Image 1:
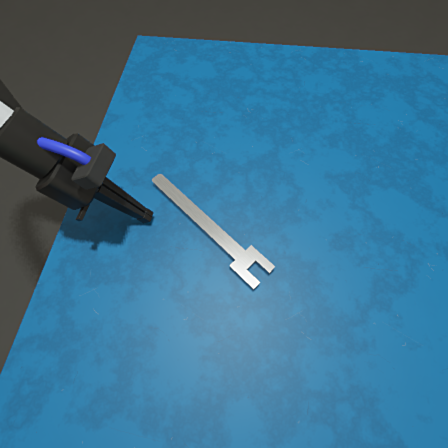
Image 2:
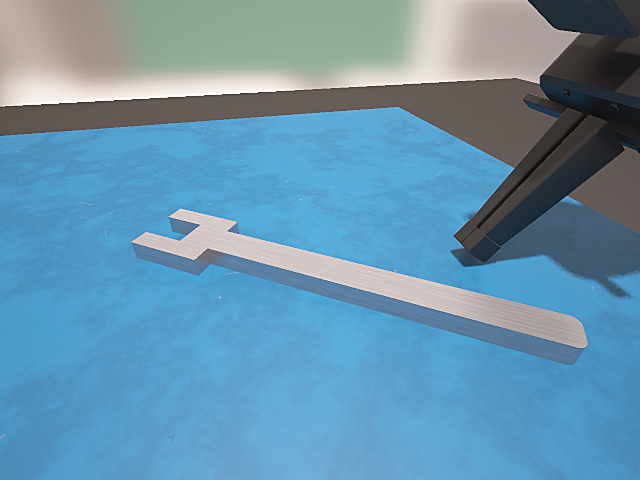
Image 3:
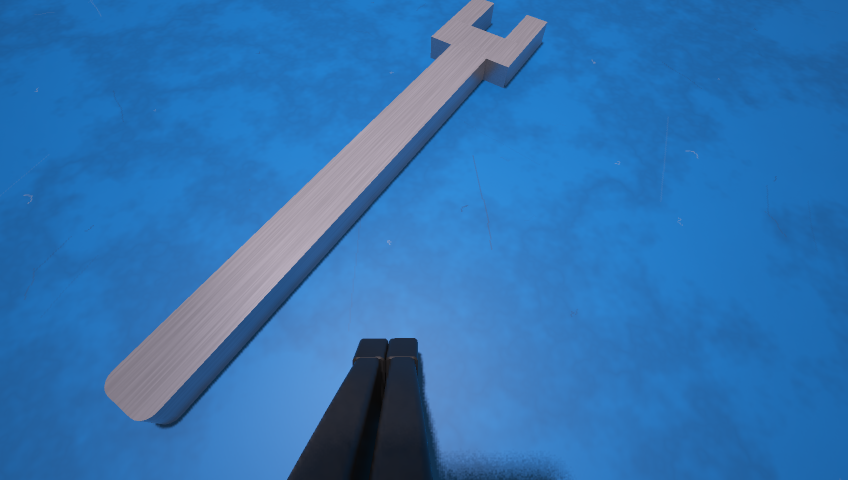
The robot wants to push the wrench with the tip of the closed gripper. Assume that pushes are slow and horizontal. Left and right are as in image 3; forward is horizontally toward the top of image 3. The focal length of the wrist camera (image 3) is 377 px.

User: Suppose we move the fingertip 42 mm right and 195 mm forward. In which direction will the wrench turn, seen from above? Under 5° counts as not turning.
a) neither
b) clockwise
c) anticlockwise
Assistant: c
